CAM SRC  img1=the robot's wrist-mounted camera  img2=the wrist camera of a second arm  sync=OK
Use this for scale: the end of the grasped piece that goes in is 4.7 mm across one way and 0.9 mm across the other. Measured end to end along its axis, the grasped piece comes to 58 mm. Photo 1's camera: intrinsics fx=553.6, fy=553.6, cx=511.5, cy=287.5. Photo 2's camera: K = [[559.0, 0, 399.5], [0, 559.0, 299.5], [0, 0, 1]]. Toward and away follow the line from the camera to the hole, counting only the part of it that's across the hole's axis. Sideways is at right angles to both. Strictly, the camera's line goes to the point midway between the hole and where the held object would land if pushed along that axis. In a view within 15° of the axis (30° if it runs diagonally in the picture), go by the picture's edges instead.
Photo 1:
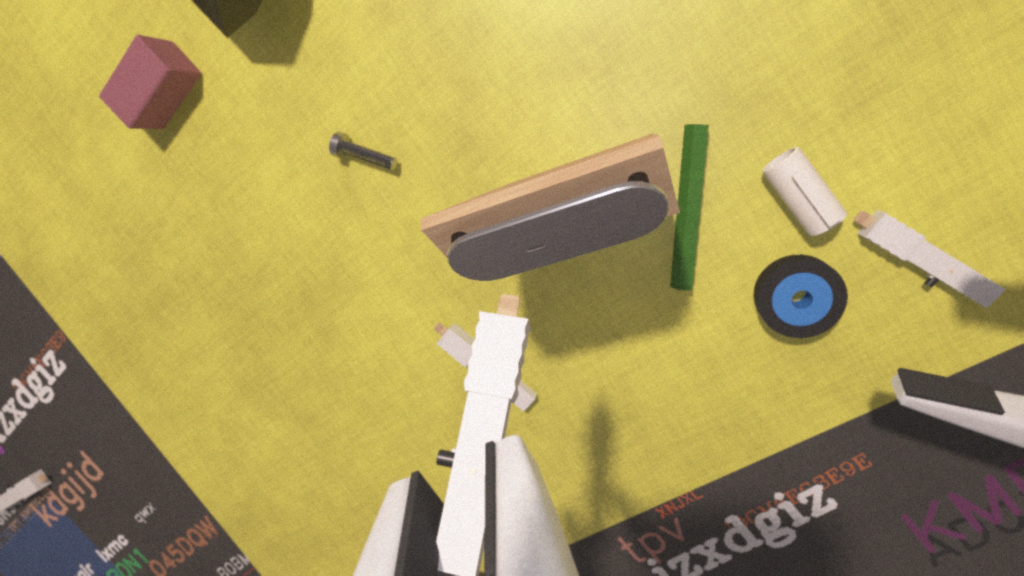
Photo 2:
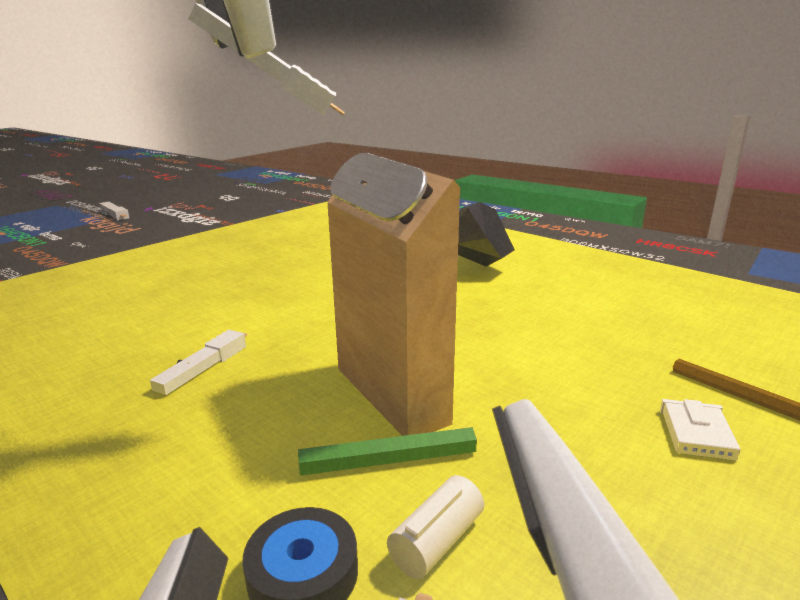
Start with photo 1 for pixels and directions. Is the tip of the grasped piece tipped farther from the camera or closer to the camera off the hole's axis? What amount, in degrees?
13° closer

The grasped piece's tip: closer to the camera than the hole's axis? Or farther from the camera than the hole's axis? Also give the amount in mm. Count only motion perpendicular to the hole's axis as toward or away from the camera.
12.2 mm closer

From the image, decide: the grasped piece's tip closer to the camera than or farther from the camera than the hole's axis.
closer

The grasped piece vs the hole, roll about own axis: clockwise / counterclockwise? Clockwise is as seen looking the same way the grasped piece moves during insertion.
clockwise

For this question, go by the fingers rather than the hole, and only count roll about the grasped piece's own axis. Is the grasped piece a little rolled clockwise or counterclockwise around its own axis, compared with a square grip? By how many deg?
13° clockwise

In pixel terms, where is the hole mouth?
[535, 248]

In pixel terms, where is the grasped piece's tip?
[510, 295]

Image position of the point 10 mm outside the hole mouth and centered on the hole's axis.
[539, 279]

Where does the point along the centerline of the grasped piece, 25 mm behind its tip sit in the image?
[488, 405]

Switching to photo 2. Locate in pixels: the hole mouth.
[363, 182]

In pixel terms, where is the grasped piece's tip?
[343, 113]

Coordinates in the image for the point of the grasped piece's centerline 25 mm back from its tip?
[282, 71]

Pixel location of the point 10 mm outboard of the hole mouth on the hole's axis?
[345, 165]

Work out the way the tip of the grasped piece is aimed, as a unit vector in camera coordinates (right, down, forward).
[0.82, 0.48, 0.31]

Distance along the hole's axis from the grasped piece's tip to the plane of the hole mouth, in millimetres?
21.3 mm

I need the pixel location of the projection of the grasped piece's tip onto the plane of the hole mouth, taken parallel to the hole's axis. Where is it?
[381, 152]

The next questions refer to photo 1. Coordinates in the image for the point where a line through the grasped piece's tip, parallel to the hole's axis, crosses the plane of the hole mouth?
[504, 222]

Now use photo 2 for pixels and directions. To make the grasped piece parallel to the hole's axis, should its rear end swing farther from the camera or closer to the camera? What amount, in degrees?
18° closer

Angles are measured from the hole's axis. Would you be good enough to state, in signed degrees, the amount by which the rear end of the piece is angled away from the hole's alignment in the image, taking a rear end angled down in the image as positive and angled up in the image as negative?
+11°

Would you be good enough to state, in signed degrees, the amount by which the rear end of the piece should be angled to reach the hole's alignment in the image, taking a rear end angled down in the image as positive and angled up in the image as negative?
-11°
